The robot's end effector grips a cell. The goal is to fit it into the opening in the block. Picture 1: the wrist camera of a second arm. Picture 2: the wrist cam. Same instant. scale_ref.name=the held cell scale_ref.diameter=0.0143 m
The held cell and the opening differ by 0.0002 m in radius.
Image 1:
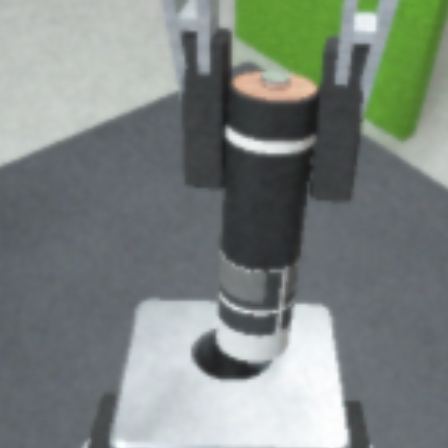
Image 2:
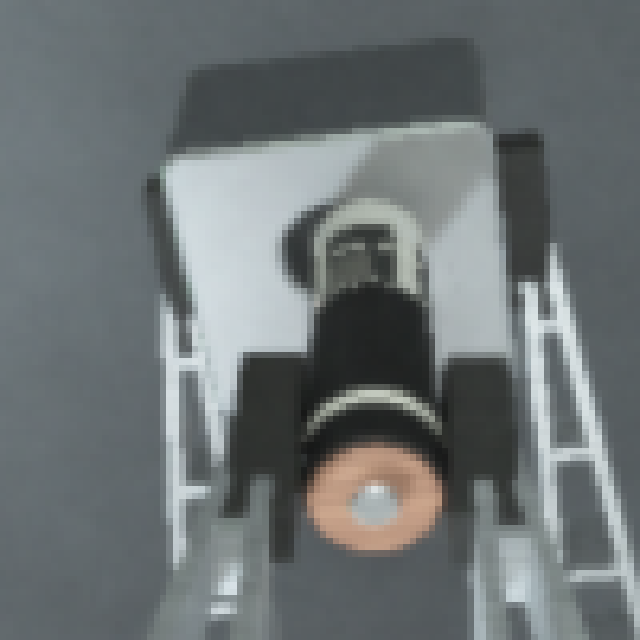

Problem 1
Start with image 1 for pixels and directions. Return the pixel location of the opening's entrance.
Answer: (232,352)
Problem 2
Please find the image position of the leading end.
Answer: (252,340)
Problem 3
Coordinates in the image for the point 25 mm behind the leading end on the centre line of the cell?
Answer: (262,227)
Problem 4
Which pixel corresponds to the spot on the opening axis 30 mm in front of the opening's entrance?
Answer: (236,220)
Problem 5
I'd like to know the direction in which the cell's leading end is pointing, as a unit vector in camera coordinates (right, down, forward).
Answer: [-0.06, 0.80, 0.59]
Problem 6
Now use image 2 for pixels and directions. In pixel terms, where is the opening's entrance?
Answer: (341,255)
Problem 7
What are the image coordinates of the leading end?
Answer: (369,248)
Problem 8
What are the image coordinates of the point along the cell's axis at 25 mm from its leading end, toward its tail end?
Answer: (371,356)
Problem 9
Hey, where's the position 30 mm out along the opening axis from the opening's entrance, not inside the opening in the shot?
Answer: (333,399)
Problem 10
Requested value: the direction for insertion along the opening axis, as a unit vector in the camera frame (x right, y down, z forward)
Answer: [-0.01, -0.52, 0.85]
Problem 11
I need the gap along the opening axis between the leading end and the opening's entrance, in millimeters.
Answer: 1.8
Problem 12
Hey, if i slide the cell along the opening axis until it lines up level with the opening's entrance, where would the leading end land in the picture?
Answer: (369,240)
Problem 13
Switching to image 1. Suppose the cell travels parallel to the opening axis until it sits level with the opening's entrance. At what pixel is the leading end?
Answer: (252,347)
